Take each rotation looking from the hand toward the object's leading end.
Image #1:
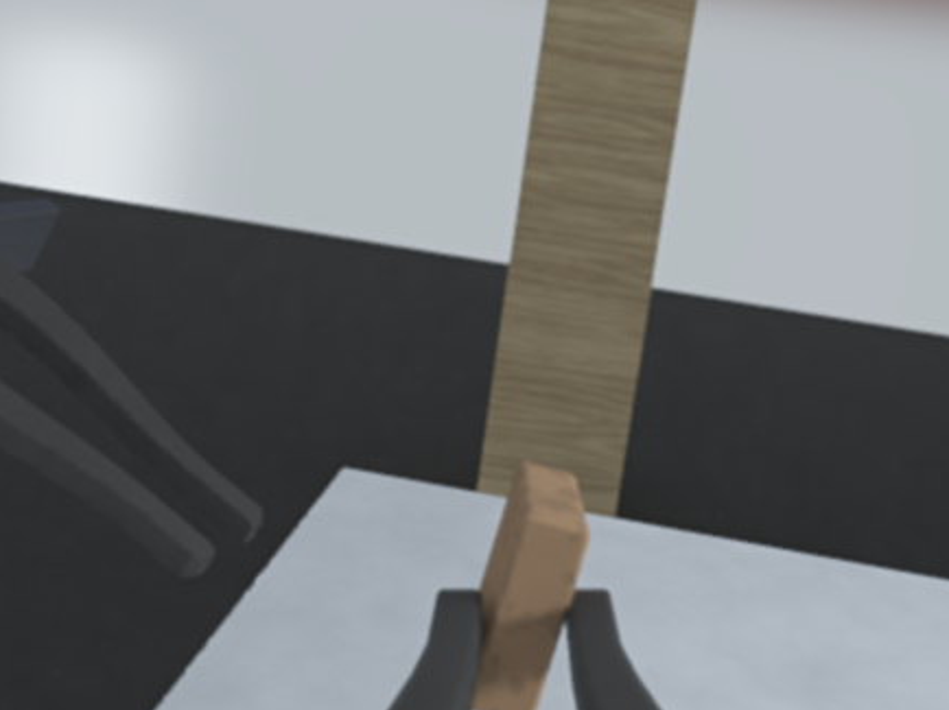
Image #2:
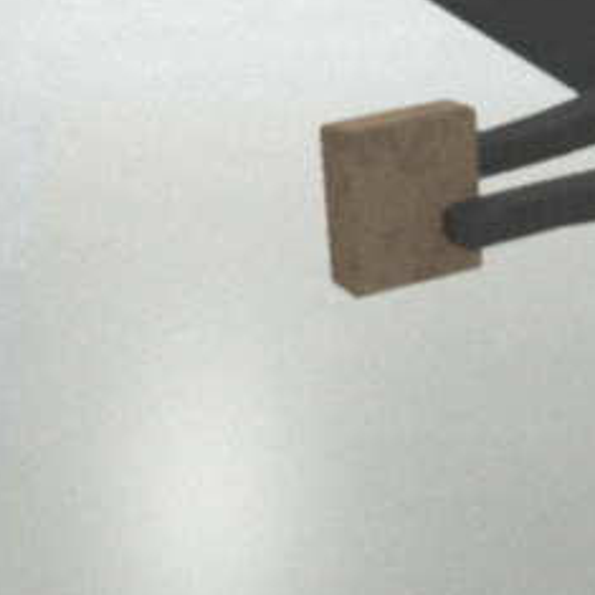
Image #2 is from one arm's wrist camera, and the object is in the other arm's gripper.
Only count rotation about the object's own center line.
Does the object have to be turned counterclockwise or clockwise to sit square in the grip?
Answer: counterclockwise
